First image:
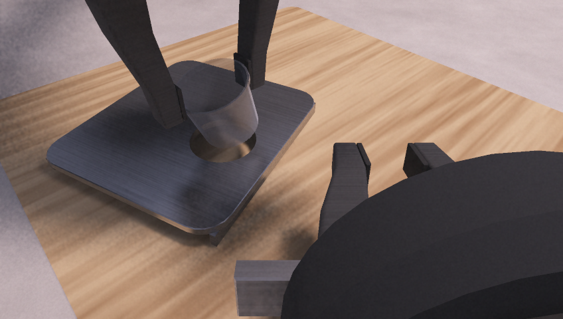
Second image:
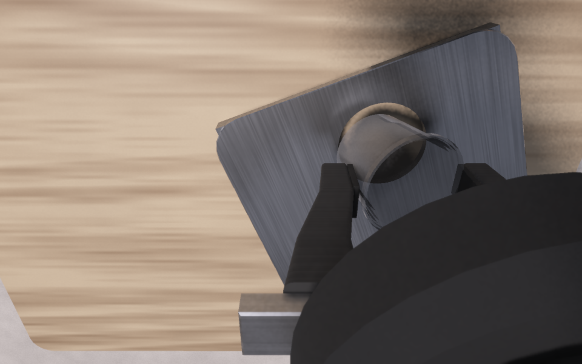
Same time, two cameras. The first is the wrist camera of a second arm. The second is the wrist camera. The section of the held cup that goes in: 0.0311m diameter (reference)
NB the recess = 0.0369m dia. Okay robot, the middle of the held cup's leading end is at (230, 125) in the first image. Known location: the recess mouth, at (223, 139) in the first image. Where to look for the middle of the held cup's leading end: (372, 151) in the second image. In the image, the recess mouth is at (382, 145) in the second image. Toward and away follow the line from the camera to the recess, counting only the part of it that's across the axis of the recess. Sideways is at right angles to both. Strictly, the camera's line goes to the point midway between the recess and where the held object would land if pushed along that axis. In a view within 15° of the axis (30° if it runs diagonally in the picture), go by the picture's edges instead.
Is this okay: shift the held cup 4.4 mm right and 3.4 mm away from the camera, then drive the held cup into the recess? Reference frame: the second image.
Not yet. Swing the held cup's tail end 14.4° left and 9.1° toward the camera, pivoting on its leading end. Then make that move, and push it straight in.
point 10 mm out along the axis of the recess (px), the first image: (221, 125)
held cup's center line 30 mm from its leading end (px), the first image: (210, 84)
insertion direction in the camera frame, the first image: [-0.02, 0.73, 0.69]
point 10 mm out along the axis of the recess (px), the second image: (387, 155)
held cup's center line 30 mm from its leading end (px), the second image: (414, 187)
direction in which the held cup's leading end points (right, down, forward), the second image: [-0.29, -0.48, 0.83]
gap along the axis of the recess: 7.6 mm
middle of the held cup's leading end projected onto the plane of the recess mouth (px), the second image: (369, 143)
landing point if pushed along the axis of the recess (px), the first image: (232, 135)
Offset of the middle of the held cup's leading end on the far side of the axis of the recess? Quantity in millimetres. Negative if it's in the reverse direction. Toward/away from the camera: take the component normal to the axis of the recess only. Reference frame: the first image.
2.3
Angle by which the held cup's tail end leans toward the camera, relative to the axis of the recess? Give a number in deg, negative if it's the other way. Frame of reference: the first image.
8.7
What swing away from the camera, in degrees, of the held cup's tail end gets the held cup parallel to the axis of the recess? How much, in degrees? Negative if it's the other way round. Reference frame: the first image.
8.7
